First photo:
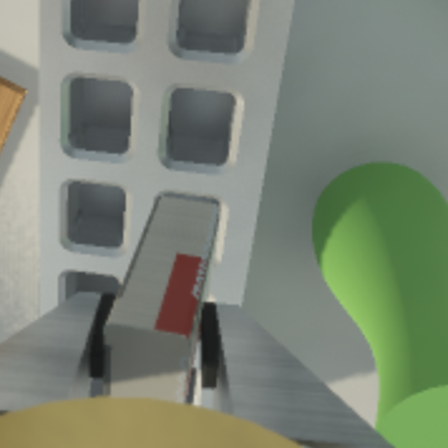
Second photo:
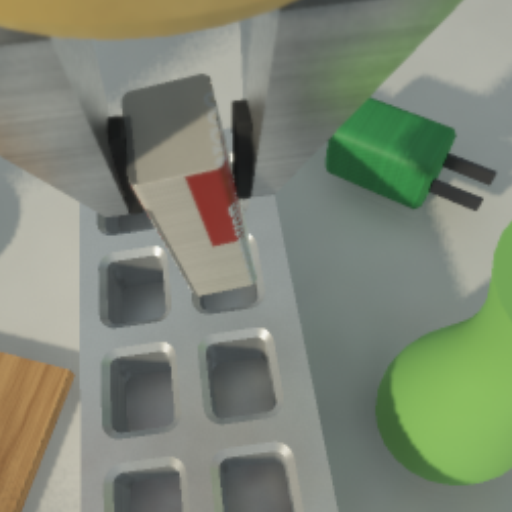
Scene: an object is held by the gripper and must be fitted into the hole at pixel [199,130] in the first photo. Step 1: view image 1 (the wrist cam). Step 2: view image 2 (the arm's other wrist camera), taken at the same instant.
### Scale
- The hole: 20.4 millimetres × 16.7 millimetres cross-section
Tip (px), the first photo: (185, 234)
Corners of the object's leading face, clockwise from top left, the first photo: (155, 194), (221, 204), (213, 272), (151, 262)
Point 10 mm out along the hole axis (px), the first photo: (197, 145)
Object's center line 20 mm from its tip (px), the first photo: (169, 288)
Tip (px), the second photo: (219, 253)
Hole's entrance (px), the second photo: (225, 272)
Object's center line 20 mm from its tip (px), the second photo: (201, 207)
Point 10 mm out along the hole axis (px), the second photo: (222, 255)
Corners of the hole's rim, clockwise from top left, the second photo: (192, 245), (249, 237), (259, 300), (200, 309)
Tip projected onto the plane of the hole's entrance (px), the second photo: (229, 311)
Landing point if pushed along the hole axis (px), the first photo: (193, 172)
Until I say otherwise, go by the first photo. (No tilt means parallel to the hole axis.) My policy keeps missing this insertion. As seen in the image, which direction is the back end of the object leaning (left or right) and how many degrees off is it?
Left, 4.7 degrees
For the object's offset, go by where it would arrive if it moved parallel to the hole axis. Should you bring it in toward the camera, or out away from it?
In toward the camera
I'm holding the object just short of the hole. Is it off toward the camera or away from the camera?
It's off away from the camera.
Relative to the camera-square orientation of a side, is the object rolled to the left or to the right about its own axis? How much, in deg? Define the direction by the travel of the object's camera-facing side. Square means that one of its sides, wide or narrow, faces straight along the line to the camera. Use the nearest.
Left, 9.5 deg
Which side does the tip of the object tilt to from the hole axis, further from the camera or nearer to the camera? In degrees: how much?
Nearer, 2.4 deg
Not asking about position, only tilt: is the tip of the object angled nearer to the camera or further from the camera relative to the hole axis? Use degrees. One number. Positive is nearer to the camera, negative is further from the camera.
2.4
